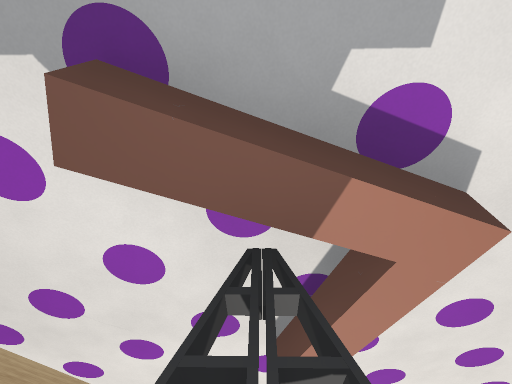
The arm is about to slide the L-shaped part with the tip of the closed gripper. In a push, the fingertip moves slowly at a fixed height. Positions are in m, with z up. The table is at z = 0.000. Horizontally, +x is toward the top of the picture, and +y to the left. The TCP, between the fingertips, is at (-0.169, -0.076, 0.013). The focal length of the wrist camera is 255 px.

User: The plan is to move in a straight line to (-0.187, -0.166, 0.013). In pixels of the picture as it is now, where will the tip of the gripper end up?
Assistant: (491, 288)

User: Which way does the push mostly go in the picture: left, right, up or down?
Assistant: right

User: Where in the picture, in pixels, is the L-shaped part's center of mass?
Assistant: (318, 261)

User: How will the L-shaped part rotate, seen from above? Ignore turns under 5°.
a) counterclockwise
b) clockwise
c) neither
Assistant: c
